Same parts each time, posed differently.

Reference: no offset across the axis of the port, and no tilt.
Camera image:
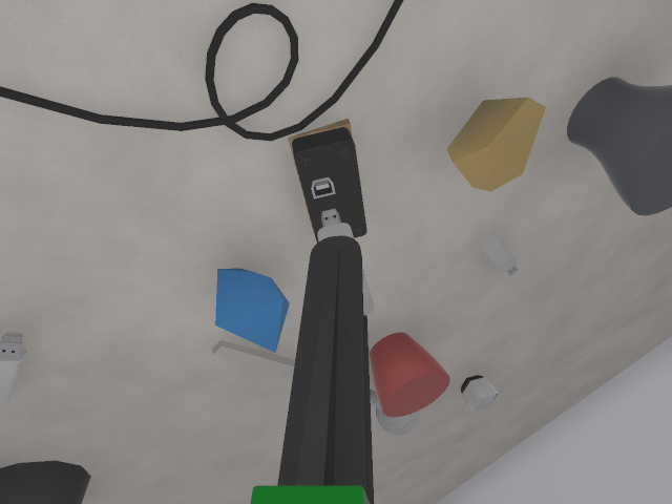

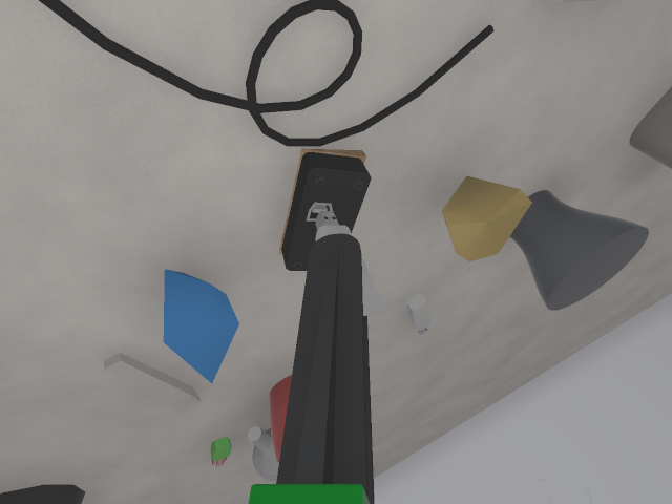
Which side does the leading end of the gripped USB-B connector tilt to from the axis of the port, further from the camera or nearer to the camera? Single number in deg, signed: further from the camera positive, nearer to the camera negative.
2.0
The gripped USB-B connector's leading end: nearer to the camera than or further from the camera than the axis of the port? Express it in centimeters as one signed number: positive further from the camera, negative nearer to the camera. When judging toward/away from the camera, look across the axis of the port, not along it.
0.16
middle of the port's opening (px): (320, 212)

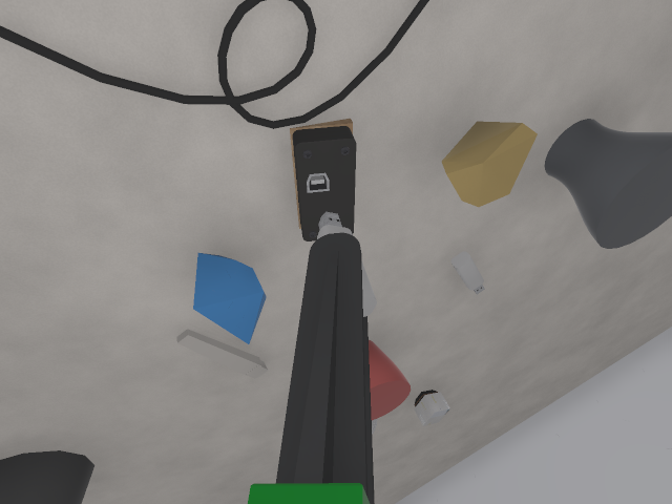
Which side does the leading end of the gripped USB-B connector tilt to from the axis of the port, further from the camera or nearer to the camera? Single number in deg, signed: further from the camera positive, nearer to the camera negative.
2.8
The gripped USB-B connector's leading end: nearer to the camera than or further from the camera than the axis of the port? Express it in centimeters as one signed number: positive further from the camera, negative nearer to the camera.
0.37
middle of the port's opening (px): (318, 182)

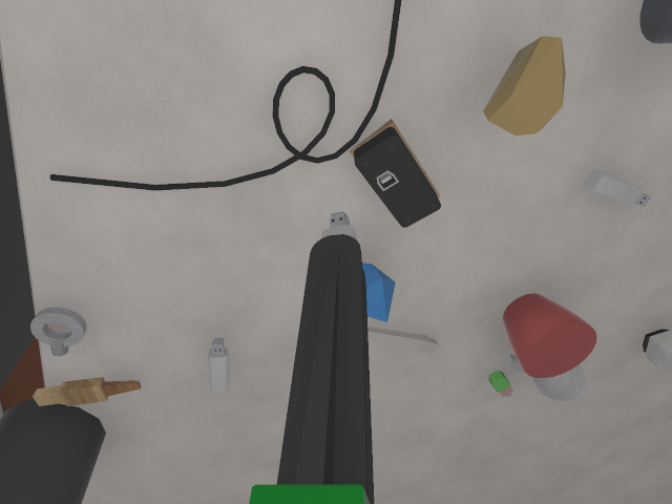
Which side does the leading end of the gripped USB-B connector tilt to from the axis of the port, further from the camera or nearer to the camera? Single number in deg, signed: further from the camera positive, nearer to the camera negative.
-0.7
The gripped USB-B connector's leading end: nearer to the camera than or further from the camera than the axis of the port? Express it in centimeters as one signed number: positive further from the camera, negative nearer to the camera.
-1.85
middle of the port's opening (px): (386, 180)

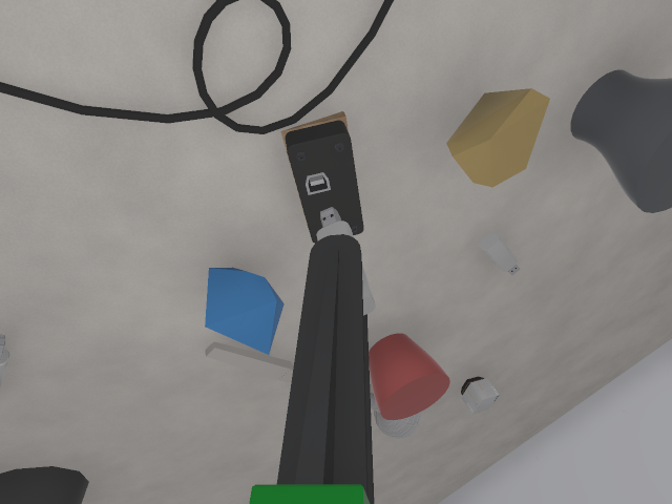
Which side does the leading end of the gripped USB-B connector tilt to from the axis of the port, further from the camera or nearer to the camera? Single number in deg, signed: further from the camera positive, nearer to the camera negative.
-1.5
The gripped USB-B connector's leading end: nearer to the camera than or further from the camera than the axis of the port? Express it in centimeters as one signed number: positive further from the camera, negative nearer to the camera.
0.52
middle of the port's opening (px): (317, 183)

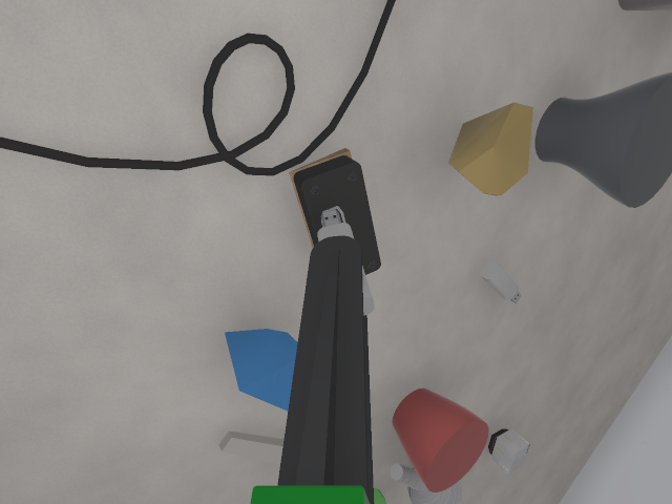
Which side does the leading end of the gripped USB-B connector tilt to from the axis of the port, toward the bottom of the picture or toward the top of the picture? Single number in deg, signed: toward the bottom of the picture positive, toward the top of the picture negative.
-14.9
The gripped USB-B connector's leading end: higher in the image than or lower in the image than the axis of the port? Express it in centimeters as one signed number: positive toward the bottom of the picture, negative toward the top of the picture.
-0.25
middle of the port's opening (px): (332, 218)

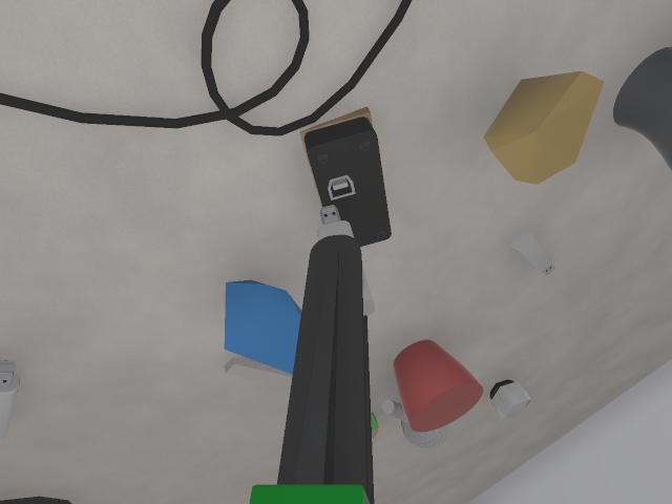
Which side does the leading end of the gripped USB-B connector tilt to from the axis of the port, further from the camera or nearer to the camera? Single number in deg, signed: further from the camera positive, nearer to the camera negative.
-4.4
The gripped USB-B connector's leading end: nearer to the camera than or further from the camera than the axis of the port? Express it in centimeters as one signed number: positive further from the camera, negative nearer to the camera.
0.93
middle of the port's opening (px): (340, 187)

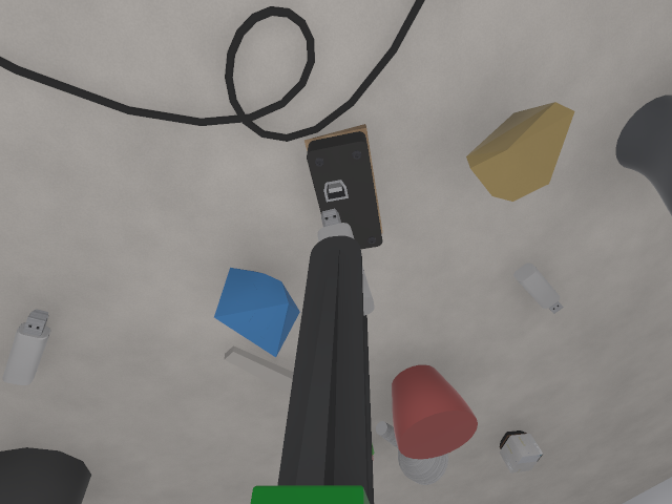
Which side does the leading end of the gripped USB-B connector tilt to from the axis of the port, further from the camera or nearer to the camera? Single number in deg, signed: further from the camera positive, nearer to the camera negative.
-6.4
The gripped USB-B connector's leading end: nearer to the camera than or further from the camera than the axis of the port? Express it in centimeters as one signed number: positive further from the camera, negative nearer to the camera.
0.21
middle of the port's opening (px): (335, 190)
